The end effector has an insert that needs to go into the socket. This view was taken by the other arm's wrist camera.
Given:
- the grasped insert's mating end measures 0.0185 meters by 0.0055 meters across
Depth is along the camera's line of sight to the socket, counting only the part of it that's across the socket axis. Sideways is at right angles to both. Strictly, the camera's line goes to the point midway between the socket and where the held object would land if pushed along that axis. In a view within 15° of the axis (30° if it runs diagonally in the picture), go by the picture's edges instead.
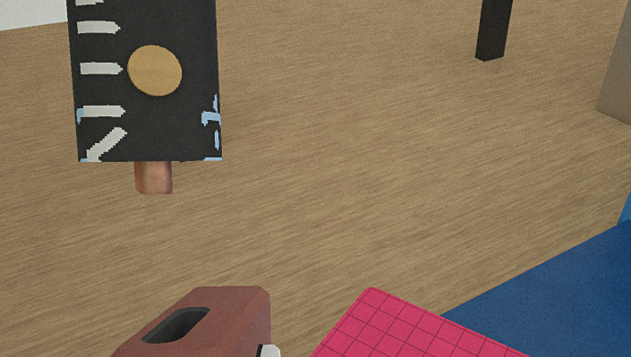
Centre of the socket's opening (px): (178, 323)
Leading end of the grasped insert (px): (153, 191)
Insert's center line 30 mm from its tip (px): (144, 41)
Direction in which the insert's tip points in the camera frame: [0.01, 0.99, 0.11]
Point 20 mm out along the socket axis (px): (173, 227)
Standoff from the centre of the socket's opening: 27.2 mm
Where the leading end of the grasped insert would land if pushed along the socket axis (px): (160, 319)

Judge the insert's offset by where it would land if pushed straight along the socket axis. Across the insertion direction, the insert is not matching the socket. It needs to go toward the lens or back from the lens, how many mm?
Toward the lens, 3.8 mm.

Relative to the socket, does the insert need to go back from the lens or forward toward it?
Forward toward the lens, 3.8 mm.

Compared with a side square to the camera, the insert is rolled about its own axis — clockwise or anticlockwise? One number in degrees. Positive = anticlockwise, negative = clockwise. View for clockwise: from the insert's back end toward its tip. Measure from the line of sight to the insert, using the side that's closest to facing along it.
6

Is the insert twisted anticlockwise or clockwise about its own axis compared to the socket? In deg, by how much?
Anticlockwise, 31°

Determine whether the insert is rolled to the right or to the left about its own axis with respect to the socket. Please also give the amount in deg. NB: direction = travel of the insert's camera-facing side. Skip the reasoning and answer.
Right, 31°

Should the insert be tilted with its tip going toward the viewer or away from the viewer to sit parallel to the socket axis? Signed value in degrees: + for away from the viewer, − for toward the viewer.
0

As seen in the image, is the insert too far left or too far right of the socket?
Too far left
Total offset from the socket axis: 5.1 mm
